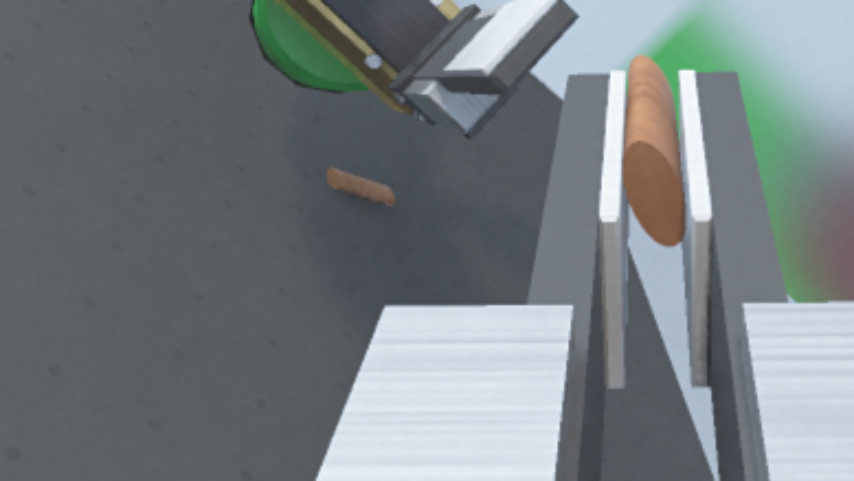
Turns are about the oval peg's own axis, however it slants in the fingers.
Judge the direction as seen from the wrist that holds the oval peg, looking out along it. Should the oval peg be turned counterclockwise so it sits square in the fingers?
no
